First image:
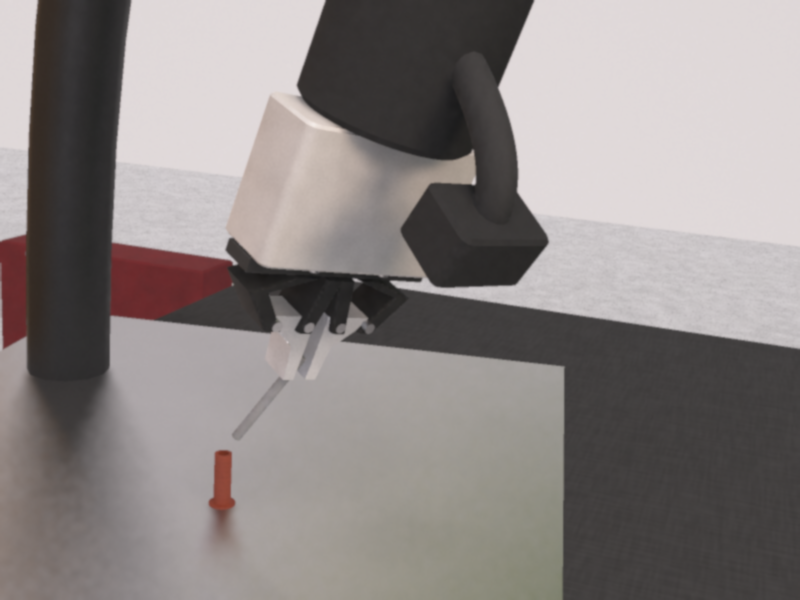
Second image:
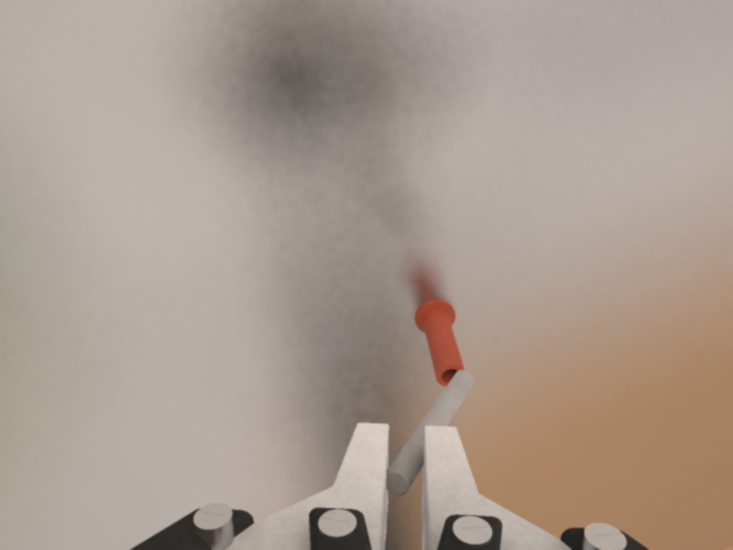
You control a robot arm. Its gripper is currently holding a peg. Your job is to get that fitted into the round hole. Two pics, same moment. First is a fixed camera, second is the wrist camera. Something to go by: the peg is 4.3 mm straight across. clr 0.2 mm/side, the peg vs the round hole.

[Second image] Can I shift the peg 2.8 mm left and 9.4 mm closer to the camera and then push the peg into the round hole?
Not yet. That move goes the wrong way. Swing the peg's rear end 18.8 deg right and 30.0 deg farther from the camera, pivoting on its leading end. Shift the peg 2.8 mm left and 9.4 mm farther from the camera. Then slide it straight in.
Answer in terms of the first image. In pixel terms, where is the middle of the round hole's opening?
(223,453)
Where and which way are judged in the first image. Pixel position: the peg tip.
(235,437)
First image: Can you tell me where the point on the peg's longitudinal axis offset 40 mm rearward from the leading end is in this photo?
(293,366)
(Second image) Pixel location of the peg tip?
(464,378)
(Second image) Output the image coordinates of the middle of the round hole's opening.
(450,376)
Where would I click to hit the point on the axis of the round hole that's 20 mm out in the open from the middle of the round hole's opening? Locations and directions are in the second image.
(468,441)
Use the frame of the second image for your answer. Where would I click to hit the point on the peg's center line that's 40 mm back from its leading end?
(407,464)
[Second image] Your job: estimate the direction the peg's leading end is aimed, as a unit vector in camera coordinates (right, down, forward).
[0.38, -0.19, 0.91]
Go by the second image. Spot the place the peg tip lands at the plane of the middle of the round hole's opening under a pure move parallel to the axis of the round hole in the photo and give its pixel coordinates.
(454,346)
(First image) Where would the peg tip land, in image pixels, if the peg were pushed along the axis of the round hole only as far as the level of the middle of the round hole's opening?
(234,461)
